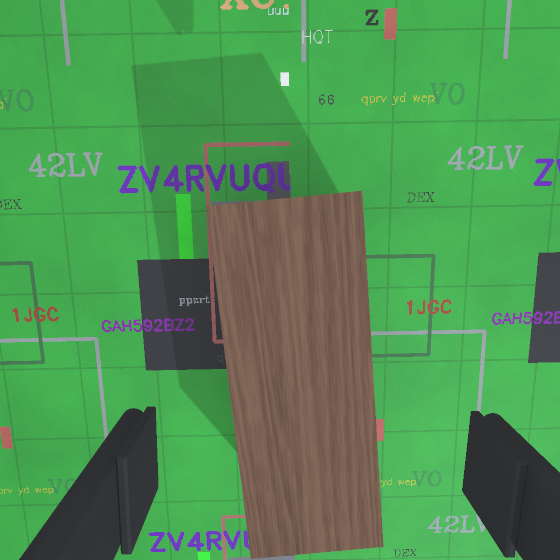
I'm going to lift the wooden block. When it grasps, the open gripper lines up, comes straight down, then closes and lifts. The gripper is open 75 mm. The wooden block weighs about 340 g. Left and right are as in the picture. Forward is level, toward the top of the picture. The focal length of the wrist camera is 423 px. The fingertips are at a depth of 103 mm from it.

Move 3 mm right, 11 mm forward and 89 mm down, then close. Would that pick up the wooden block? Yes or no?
Yes

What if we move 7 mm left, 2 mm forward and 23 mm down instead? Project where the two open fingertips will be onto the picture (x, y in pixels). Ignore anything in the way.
[154, 396] and [407, 400]

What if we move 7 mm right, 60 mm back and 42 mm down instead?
[215, 532] and [420, 534]

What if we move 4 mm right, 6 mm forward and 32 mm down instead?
[198, 370] and [435, 373]
